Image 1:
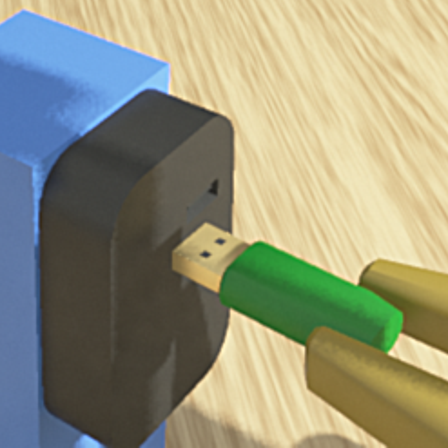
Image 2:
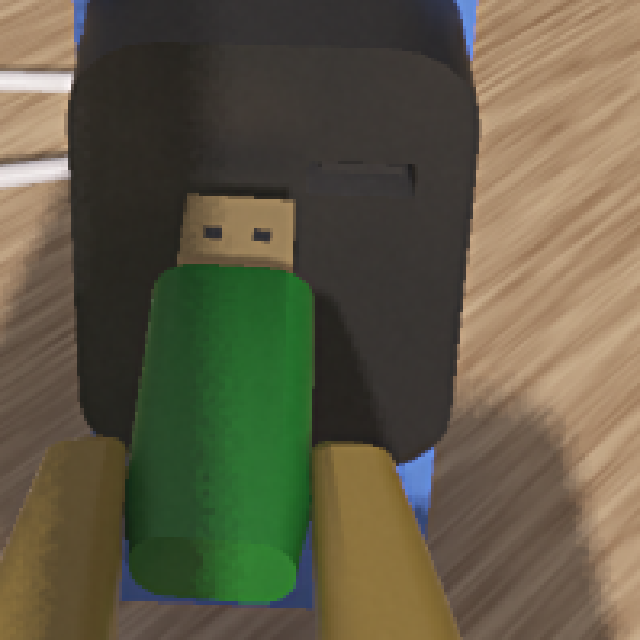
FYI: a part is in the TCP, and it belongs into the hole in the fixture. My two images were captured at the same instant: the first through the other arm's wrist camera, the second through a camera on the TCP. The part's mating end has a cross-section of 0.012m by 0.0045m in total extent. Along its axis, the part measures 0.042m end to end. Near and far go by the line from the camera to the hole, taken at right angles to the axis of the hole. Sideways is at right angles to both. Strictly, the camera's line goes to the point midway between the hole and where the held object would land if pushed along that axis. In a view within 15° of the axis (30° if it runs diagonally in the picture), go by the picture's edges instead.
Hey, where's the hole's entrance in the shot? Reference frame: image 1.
(202, 200)
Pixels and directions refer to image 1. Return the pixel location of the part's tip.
(188, 245)
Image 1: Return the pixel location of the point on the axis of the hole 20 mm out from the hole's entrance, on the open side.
(289, 238)
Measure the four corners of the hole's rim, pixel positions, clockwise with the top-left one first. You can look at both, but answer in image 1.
(187, 205), (218, 177), (217, 196), (186, 224)
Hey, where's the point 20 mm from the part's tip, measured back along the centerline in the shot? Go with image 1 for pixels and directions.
(276, 289)
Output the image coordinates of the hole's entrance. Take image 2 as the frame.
(361, 179)
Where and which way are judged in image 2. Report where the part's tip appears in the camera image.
(240, 211)
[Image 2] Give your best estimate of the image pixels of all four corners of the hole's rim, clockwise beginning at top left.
(308, 161), (417, 164), (414, 197), (306, 194)
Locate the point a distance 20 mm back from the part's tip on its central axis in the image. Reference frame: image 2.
(228, 358)
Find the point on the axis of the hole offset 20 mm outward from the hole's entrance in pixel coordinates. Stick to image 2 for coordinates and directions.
(371, 318)
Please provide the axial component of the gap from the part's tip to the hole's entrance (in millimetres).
5
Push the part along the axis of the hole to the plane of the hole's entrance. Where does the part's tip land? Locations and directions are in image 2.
(241, 179)
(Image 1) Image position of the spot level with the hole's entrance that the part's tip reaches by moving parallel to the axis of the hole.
(167, 235)
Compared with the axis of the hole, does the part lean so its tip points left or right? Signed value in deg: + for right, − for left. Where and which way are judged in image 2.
+2
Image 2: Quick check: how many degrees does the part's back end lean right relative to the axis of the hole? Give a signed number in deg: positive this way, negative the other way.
-2
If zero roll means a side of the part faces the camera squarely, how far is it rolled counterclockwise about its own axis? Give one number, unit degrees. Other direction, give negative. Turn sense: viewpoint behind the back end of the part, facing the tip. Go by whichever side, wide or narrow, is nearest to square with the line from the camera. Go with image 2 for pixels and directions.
+3
